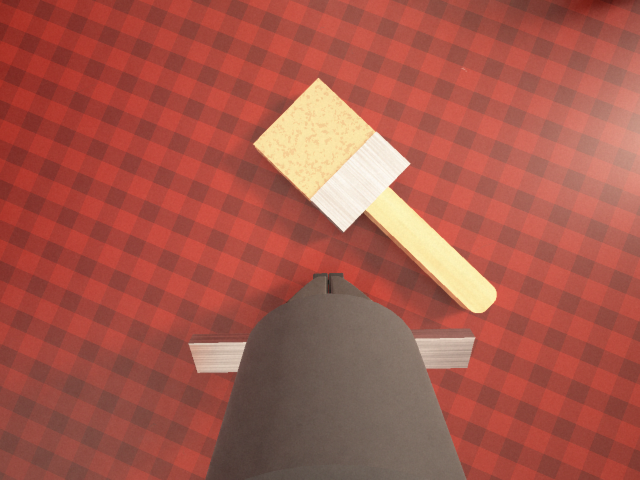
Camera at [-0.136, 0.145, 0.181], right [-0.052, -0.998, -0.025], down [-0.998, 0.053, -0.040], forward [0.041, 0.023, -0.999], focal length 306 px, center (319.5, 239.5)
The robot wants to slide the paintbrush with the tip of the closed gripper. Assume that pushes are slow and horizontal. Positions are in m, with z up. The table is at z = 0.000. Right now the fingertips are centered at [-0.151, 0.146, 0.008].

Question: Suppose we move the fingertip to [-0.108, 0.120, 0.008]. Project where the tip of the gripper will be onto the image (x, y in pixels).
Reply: [369, 200]

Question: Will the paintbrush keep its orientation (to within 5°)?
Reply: Yes.
